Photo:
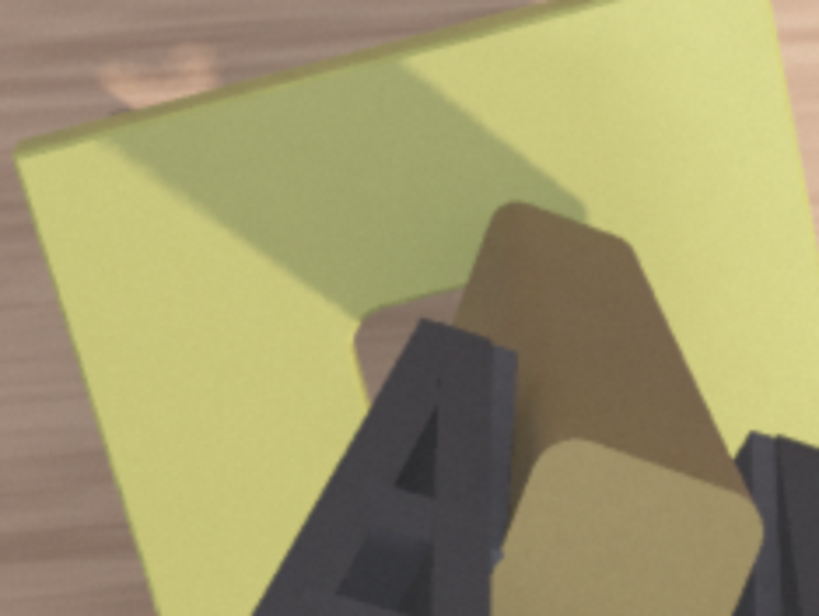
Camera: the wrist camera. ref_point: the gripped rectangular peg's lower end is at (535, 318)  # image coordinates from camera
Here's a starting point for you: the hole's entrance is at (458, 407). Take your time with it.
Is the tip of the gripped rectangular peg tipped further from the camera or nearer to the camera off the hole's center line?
further

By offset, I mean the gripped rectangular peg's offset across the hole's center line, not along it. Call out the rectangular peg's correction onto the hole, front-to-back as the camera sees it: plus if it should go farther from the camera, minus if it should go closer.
+7 mm

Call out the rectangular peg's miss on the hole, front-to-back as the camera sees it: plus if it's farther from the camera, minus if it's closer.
-7 mm

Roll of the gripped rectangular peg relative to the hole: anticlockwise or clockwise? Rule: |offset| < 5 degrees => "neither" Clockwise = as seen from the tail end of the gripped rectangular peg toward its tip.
clockwise

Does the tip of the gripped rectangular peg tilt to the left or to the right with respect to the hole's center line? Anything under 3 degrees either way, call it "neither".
neither
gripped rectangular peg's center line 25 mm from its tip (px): (552, 390)
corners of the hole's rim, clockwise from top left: (342, 320), (518, 275), (569, 491), (400, 533)
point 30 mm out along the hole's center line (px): (477, 541)
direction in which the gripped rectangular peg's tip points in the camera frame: [0.01, -0.35, 0.94]
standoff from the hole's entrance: 3 mm
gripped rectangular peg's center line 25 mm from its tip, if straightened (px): (562, 419)
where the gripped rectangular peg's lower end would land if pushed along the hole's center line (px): (532, 306)
